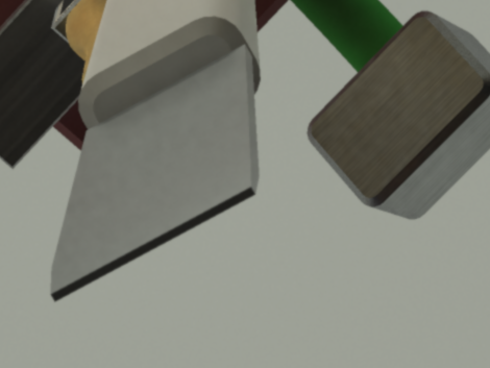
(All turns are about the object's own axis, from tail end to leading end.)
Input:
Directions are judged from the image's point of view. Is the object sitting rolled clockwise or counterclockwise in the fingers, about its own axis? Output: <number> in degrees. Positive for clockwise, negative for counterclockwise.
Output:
18
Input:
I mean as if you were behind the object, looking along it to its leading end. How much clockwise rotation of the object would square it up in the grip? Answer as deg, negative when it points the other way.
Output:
18
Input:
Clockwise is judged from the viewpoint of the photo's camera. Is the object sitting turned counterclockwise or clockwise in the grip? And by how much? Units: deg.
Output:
clockwise, 18 degrees
